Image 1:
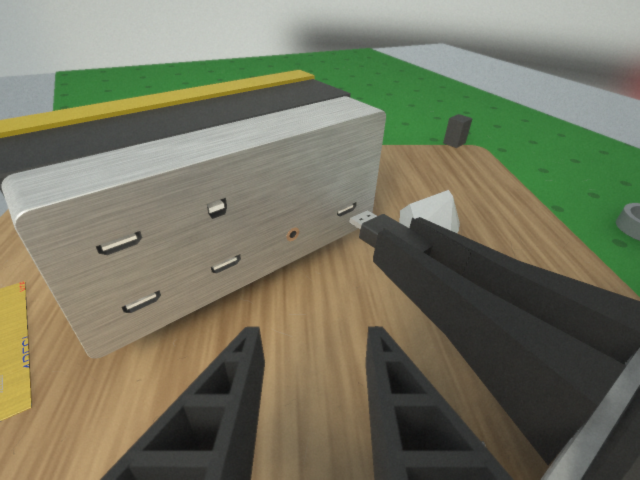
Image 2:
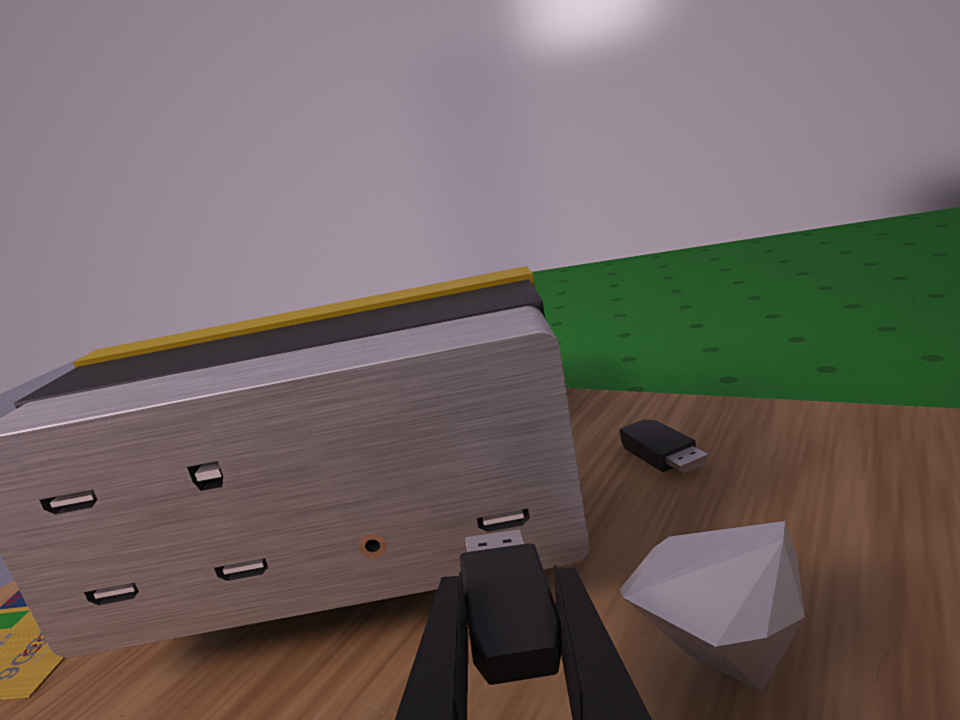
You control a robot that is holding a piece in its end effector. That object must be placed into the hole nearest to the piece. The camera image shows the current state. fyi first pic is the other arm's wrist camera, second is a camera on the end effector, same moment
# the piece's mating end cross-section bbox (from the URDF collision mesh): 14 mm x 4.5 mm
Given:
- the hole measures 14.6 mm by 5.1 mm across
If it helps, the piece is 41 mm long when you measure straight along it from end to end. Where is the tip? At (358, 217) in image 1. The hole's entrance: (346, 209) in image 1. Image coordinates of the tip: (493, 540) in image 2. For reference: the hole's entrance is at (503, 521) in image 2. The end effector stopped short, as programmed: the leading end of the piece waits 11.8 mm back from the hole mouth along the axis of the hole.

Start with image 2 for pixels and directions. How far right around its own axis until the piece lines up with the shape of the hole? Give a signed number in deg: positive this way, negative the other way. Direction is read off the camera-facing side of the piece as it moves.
-6
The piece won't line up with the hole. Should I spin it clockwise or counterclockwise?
Spin it 6° counterclockwise.
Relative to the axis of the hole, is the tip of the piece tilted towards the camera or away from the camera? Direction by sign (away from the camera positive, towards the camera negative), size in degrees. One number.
-1
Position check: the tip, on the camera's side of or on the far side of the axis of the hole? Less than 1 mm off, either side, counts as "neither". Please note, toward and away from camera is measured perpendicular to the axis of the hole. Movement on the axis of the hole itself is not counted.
Camera's side
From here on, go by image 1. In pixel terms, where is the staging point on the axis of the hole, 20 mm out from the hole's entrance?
(372, 226)
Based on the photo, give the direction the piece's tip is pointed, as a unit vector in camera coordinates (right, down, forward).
[-0.70, -0.48, 0.54]
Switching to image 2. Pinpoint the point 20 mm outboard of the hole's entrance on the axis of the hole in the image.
(510, 567)
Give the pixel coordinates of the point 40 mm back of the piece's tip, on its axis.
(521, 662)
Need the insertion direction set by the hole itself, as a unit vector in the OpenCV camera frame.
[-0.05, -0.32, 0.95]
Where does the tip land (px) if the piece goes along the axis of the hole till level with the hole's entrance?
(490, 514)
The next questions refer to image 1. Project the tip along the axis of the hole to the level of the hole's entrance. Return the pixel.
(342, 207)
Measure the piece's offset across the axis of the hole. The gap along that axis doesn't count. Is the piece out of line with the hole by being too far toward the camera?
Yes
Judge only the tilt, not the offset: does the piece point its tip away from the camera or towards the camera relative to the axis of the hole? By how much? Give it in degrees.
Towards, 4°
